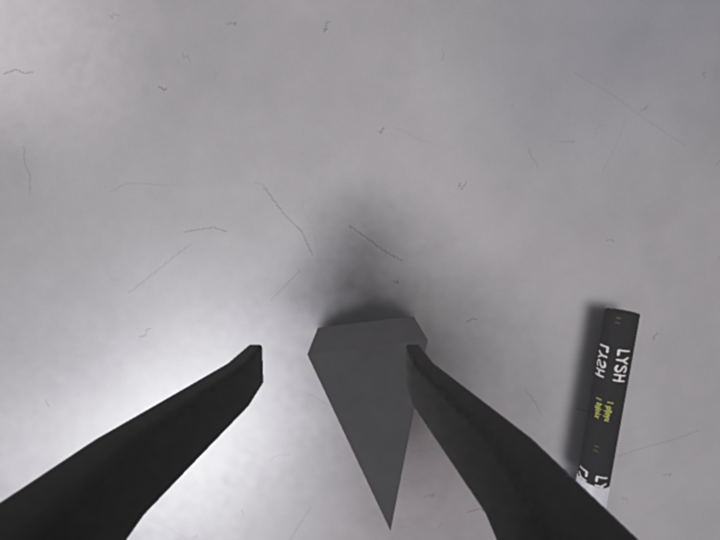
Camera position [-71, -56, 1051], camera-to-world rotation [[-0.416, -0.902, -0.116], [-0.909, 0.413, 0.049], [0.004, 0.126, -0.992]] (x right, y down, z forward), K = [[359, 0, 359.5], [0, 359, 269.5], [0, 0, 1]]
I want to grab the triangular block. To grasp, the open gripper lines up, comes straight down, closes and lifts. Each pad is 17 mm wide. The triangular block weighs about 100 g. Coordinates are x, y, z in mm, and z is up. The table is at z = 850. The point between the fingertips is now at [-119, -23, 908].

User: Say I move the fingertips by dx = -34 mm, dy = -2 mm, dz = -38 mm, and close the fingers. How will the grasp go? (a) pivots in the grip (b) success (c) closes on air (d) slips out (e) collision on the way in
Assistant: b

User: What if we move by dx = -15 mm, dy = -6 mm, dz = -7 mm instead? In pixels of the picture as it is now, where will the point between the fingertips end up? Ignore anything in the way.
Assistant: [362, 382]

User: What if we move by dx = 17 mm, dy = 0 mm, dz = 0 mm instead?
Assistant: [317, 328]

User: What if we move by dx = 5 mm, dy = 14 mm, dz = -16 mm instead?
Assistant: [303, 353]
